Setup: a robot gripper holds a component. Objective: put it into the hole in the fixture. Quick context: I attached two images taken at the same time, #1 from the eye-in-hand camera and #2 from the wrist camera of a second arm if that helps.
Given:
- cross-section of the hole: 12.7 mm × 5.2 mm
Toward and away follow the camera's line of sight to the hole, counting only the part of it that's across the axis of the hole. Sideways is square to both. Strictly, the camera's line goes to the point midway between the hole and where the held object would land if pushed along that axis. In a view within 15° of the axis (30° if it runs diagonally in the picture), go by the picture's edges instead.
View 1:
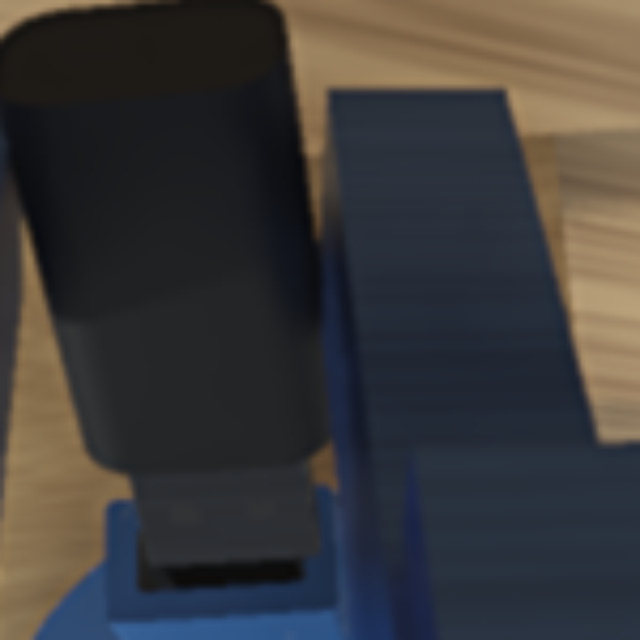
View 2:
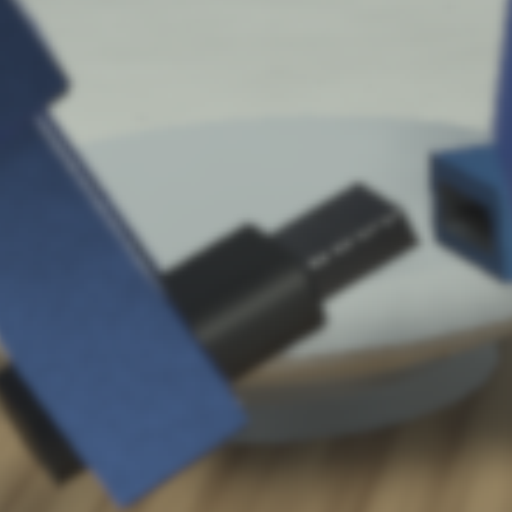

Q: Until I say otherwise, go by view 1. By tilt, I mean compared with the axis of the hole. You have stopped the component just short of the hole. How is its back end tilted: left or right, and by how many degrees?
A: Right, 9°

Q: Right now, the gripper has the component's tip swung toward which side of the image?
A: Left

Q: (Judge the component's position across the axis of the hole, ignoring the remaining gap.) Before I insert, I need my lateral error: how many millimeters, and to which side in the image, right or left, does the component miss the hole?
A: 1 mm, right

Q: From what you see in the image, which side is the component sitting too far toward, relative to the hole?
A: The right

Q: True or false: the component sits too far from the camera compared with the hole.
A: False

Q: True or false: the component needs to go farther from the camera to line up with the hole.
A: True

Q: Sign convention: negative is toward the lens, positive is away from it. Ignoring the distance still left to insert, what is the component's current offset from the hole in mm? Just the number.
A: -2

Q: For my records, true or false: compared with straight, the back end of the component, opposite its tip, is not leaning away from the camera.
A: False
